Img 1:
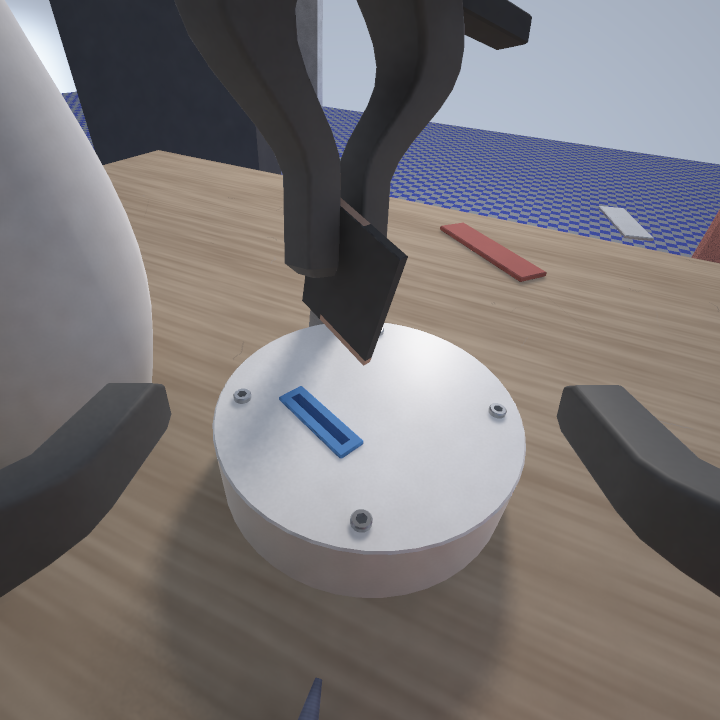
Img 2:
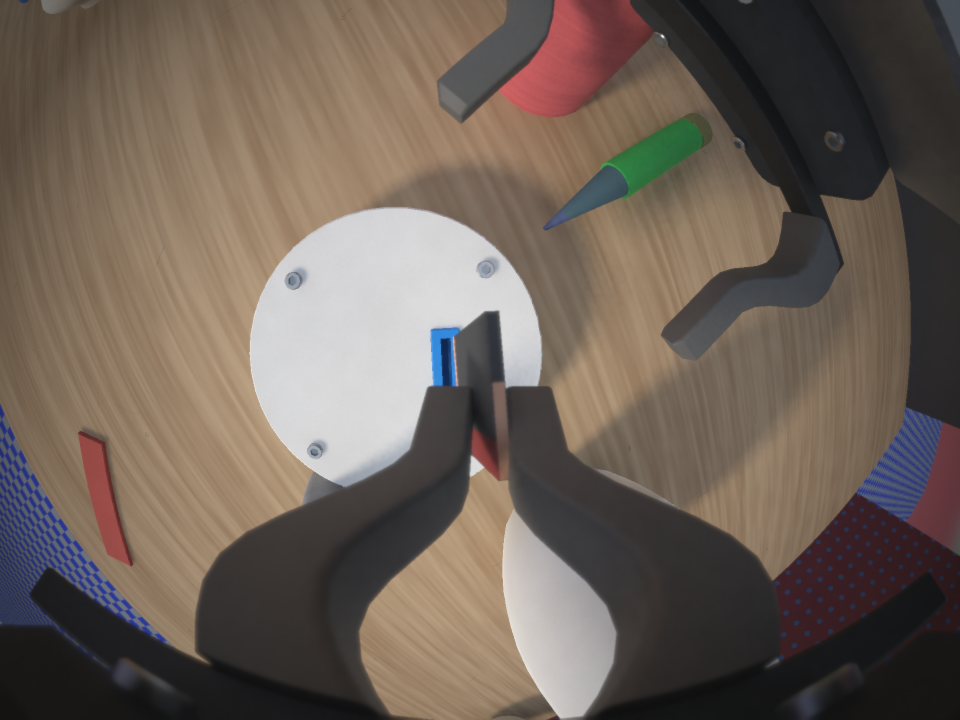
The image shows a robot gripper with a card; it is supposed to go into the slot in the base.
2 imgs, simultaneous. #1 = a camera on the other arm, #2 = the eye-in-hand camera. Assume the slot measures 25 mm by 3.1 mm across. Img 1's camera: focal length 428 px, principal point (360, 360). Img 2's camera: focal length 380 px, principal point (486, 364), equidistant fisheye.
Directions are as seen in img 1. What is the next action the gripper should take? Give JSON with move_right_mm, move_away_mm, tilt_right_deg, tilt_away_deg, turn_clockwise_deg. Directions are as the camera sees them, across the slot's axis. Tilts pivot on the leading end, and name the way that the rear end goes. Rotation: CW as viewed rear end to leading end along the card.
{"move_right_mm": -3.8, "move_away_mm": 5.3, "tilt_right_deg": -7, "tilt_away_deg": 14, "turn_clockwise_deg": 0}
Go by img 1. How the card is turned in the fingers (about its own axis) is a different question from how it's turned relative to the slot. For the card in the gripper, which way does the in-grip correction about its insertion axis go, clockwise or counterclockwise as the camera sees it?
clockwise
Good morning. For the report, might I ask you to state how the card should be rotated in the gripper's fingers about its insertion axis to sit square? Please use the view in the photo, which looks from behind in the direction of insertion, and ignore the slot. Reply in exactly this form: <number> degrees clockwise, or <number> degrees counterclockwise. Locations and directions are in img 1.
5 degrees clockwise
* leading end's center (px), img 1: (334, 330)
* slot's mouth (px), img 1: (319, 417)
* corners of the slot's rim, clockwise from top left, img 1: (291, 397), (299, 393), (350, 439), (342, 445)
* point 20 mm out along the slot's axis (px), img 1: (319, 367)
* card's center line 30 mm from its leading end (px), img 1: (358, 228)
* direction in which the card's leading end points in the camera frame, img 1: [-0.19, 0.59, 0.78]
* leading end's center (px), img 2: (461, 391)
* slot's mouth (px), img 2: (447, 377)
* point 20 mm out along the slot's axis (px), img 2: (453, 396)
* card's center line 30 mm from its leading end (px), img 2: (495, 396)
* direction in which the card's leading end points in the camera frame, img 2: [-0.23, 0.04, 0.97]
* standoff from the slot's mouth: 36.3 mm
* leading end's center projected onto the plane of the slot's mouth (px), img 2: (447, 357)
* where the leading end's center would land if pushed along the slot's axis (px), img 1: (331, 430)
